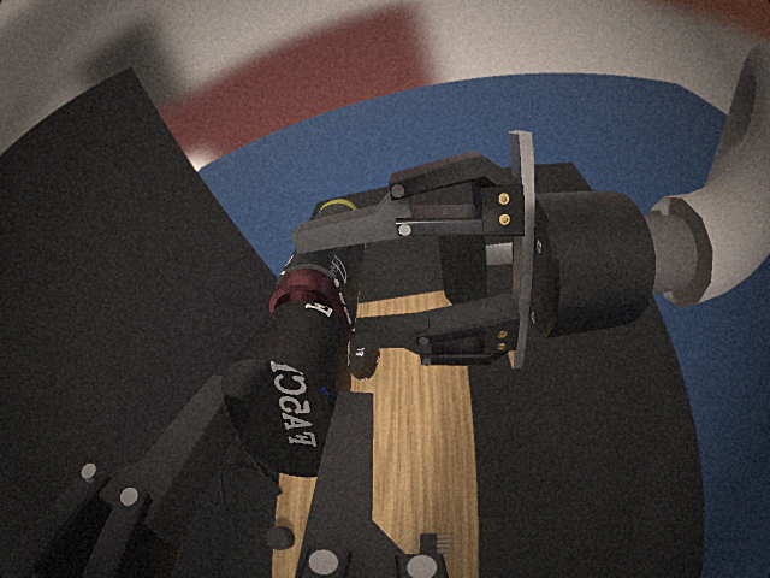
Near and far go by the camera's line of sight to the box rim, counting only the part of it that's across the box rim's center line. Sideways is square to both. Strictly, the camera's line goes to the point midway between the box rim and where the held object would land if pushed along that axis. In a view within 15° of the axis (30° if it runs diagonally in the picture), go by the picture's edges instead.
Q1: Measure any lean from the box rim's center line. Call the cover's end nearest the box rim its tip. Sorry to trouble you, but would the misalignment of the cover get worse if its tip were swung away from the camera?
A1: Yes

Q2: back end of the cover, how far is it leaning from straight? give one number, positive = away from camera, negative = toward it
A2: -9°

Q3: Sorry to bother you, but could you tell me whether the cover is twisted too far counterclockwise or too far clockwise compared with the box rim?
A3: Clockwise

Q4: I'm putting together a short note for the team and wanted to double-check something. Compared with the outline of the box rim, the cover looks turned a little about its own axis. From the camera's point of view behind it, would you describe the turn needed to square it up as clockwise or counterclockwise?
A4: Counterclockwise

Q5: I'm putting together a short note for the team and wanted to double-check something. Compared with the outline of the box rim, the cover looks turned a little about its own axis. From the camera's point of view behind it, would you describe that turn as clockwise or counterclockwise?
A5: Clockwise

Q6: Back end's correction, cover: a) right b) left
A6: a

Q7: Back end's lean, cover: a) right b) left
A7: b

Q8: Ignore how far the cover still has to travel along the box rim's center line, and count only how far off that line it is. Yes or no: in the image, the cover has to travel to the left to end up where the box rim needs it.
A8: Yes

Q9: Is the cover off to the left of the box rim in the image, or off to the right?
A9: It's off to the right.

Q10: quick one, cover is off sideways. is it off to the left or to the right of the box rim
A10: to the right
